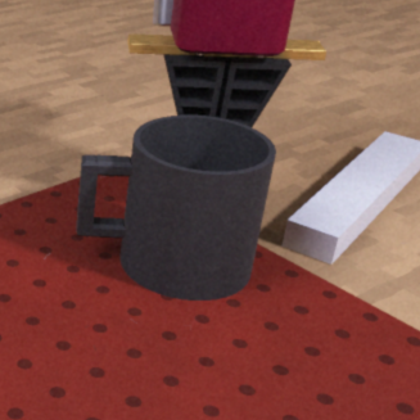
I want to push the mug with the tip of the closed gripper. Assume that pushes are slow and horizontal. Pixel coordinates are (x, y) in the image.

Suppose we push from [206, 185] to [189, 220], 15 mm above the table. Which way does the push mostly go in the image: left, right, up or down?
down

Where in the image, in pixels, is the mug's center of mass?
[181, 214]

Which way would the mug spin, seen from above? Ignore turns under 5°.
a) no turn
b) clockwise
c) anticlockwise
a
